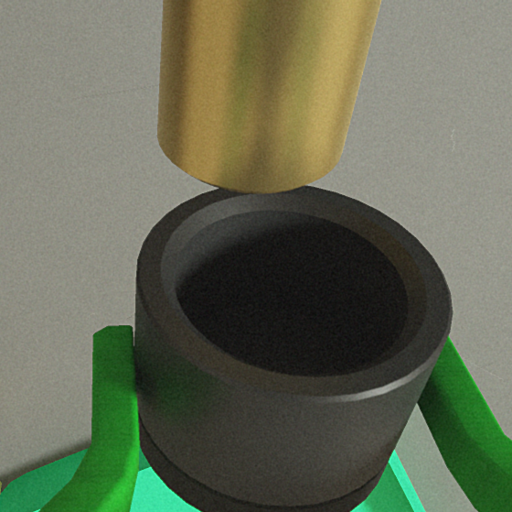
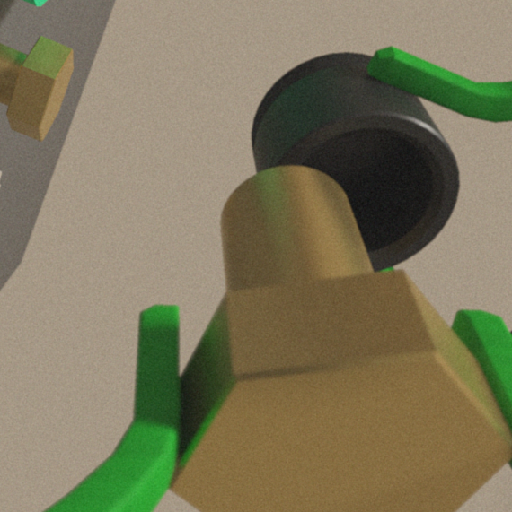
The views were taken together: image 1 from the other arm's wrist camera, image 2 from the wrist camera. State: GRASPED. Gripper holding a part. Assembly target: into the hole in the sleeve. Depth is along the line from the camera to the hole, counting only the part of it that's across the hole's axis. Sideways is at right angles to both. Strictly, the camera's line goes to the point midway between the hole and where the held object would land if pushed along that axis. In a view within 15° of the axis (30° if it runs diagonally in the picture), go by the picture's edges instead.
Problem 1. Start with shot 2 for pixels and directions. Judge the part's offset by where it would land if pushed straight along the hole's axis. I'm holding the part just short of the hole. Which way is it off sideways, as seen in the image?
Left.

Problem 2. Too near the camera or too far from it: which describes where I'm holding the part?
Too near the camera.

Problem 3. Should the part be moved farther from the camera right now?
Yes
